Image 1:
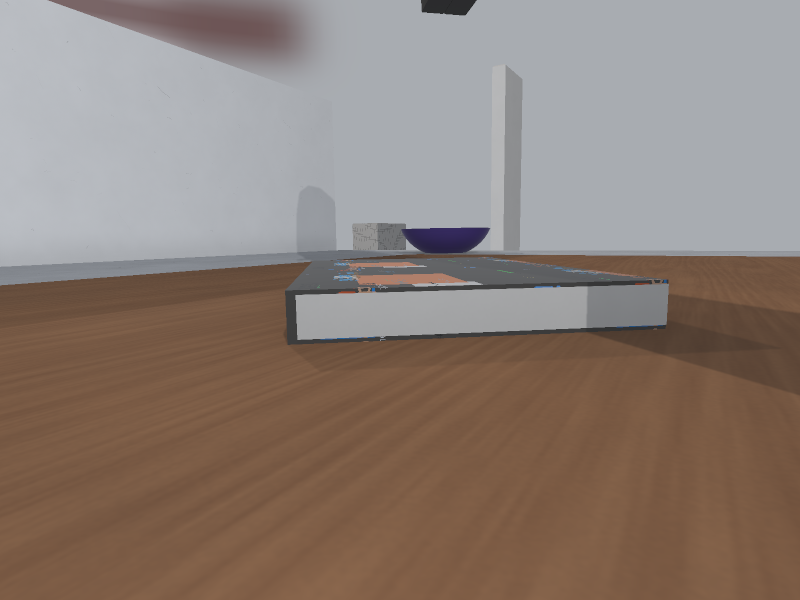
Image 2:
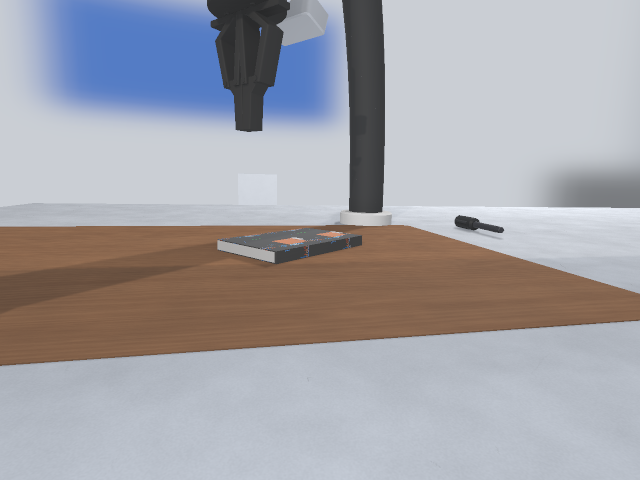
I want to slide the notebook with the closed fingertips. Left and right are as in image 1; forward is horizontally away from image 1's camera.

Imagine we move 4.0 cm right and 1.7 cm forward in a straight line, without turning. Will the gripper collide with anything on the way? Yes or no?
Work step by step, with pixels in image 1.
Path of the gripper's tip: (449, 5) to (532, 21)
Height above the table: 11.9 cm to 11.9 cm
Nothing is in the way.
Answer: No
